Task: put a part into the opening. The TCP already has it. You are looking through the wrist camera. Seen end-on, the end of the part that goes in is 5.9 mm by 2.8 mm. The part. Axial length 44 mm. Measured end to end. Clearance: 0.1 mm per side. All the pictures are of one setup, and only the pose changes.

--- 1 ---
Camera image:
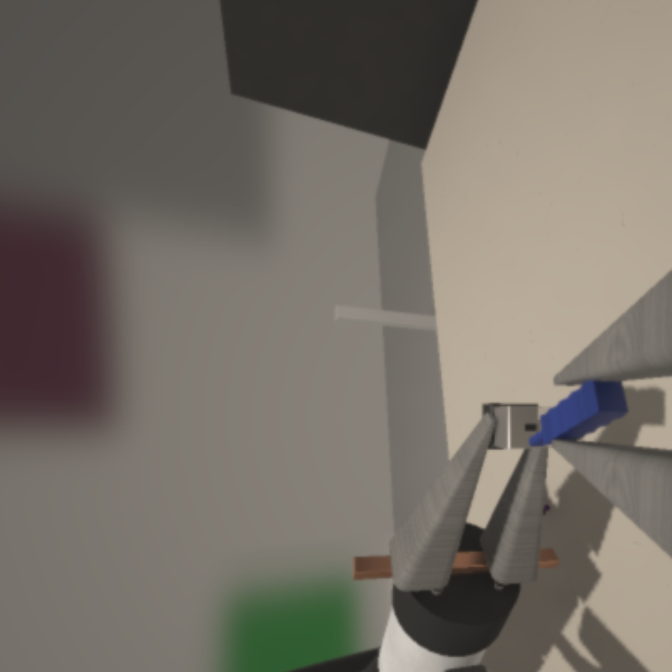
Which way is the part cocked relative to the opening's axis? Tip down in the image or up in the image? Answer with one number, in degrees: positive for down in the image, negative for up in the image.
+20

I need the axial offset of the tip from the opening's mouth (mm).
16

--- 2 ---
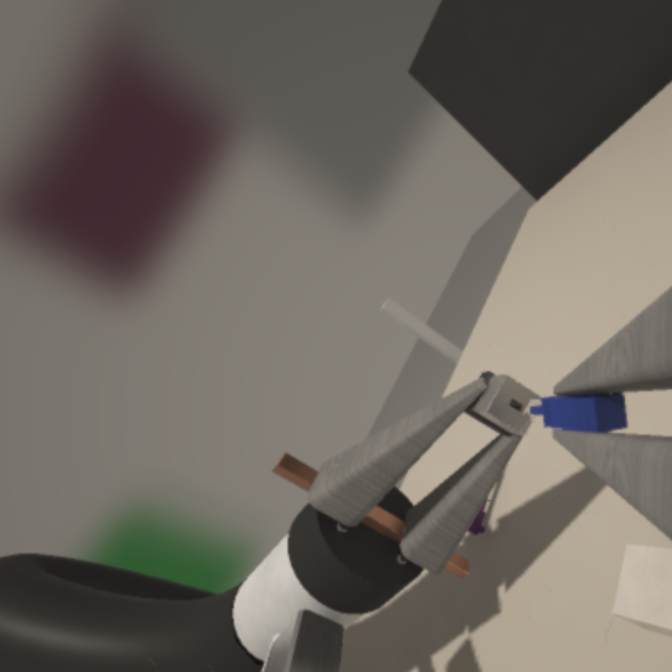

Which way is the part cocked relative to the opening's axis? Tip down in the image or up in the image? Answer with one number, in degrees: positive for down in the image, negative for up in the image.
0

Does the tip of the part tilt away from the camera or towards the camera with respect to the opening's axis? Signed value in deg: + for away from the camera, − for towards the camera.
+2

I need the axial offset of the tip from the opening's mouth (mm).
15

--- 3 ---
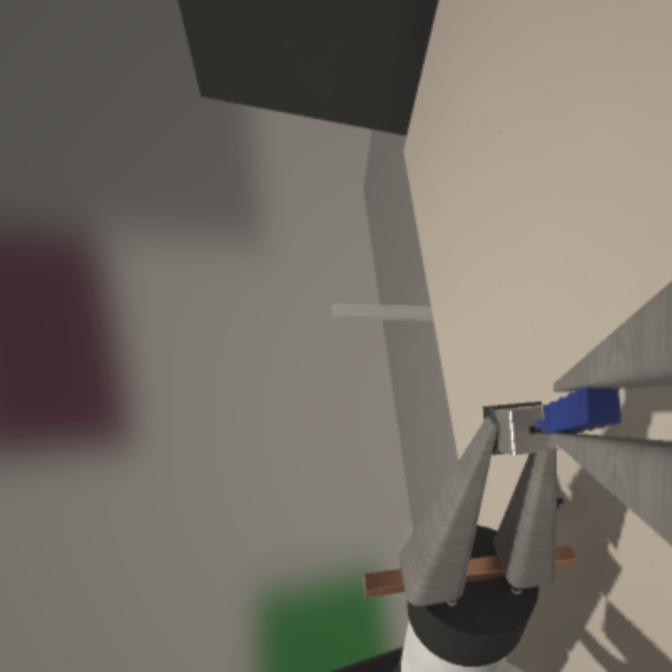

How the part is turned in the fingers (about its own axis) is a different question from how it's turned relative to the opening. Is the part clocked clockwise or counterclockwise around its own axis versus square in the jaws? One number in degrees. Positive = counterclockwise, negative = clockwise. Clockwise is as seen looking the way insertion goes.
0

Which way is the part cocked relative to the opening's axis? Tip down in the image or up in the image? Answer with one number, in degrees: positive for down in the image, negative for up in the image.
+8

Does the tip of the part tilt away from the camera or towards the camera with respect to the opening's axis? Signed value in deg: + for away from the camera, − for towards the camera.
+7

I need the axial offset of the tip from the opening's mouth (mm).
5

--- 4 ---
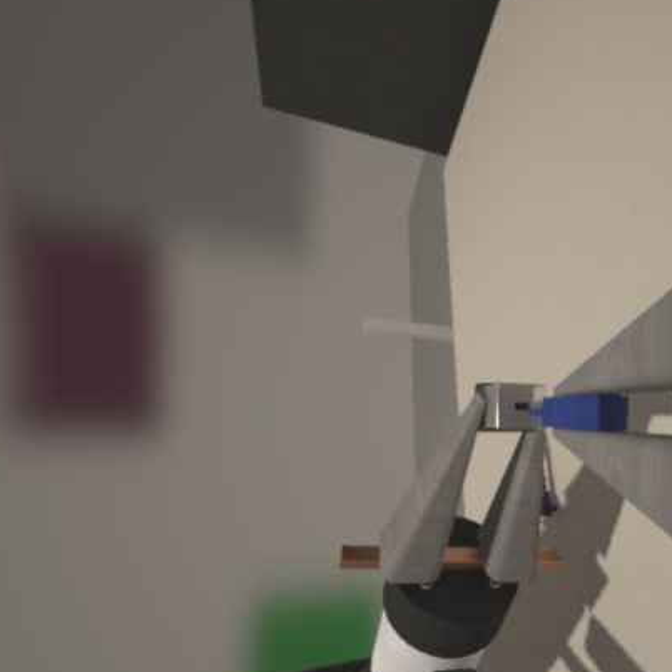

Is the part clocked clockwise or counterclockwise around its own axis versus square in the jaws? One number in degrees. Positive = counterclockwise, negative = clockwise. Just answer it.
0

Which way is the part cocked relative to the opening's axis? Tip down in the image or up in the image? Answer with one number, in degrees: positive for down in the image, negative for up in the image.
-2

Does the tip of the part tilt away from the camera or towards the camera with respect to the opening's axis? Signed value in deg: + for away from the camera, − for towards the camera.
-4

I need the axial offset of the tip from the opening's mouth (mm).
5

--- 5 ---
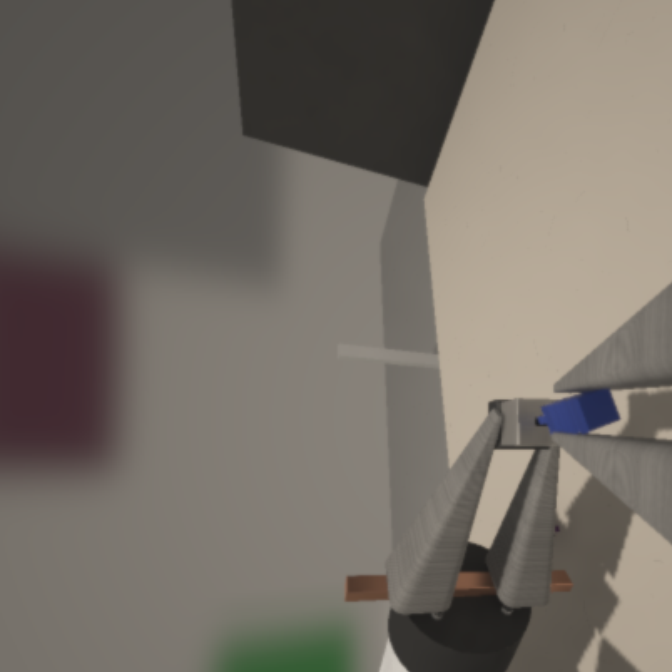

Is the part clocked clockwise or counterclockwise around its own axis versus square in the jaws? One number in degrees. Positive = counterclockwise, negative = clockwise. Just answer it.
+22

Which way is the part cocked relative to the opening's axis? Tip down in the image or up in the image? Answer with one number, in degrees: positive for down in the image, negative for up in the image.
0

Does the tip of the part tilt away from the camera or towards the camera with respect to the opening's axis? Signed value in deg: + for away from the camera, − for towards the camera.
+10

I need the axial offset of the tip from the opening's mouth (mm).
2

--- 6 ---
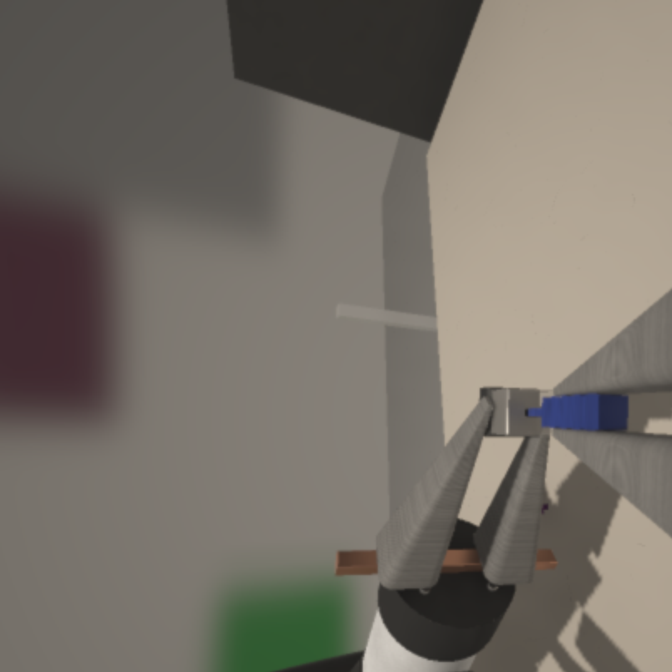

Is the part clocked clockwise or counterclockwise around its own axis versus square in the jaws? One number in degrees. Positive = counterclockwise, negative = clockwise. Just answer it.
0

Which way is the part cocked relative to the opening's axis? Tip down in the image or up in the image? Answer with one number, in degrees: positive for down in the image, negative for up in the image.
0

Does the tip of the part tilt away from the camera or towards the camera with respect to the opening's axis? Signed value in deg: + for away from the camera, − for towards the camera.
0

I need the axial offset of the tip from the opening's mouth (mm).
2

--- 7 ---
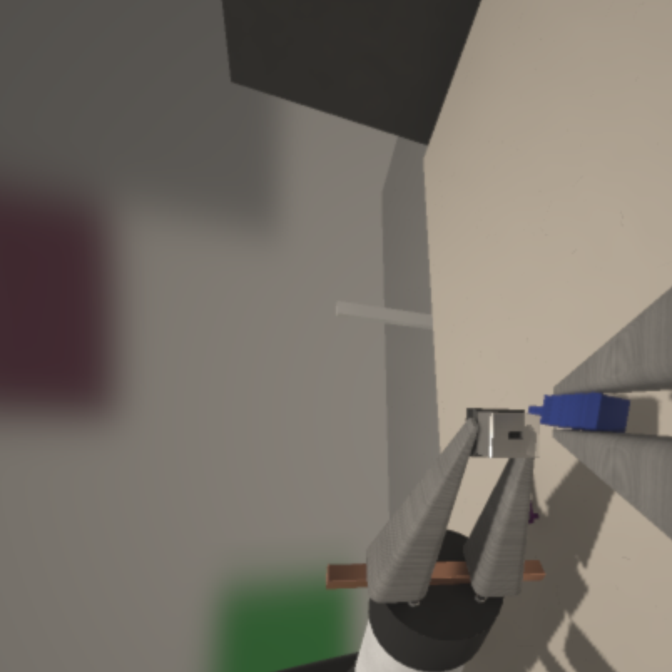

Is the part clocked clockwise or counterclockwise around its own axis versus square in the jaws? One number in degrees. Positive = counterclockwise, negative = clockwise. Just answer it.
-9

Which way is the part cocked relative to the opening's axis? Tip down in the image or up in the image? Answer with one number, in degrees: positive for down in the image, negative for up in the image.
-1

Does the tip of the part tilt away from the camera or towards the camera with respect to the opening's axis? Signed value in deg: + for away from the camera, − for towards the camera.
0

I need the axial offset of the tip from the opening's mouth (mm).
7

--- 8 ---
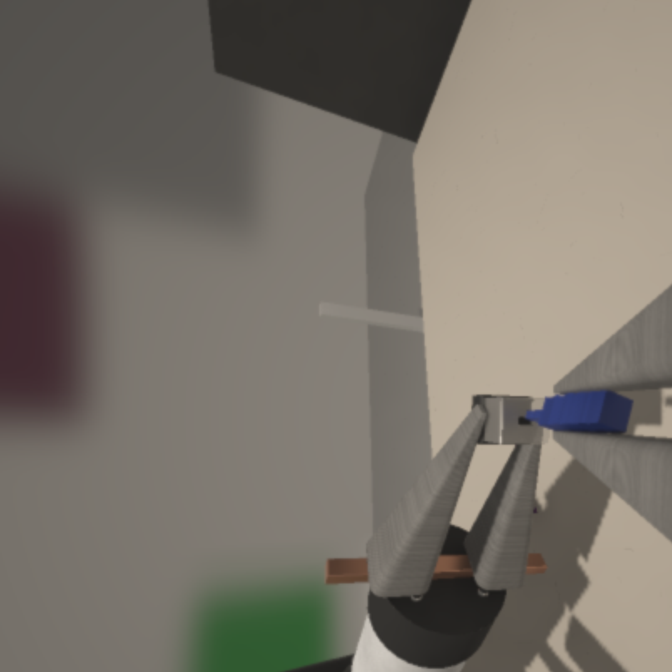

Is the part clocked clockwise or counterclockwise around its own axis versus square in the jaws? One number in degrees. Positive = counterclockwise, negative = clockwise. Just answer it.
-17

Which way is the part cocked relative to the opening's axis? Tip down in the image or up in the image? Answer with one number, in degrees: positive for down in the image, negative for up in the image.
+3

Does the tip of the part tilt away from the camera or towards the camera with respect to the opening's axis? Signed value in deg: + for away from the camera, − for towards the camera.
0

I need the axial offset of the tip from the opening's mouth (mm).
4
